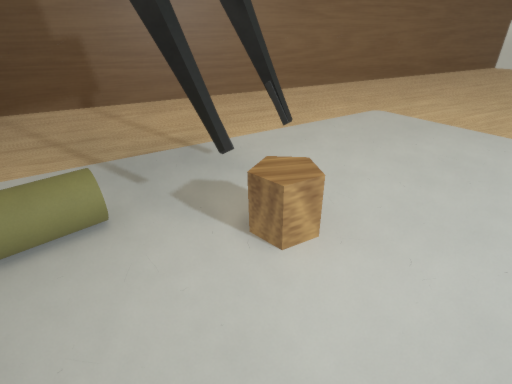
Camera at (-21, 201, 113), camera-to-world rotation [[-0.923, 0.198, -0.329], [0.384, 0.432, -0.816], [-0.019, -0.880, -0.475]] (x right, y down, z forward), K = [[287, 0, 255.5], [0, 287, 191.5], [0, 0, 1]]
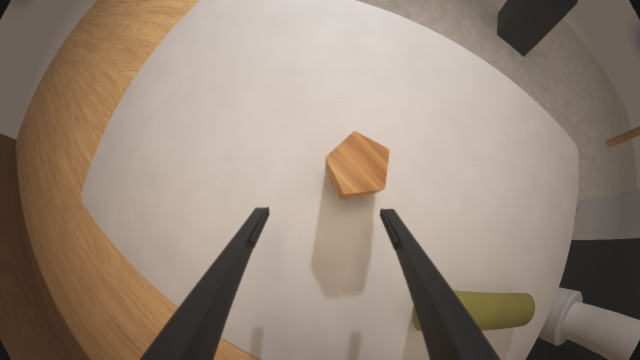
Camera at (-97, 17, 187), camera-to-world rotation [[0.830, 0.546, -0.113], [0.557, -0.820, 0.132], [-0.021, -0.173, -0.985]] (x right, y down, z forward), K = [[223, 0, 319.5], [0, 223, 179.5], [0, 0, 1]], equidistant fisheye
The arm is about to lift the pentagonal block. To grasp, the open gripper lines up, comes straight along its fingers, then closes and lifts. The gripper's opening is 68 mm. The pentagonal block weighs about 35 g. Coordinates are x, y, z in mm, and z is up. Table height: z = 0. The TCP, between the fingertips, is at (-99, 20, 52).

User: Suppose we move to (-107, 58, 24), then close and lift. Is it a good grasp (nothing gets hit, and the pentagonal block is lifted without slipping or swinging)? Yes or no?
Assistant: Yes

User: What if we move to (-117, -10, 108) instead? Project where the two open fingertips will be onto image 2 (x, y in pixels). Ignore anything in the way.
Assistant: (169, 237) and (333, 250)

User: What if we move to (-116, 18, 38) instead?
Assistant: (253, 200) and (352, 201)
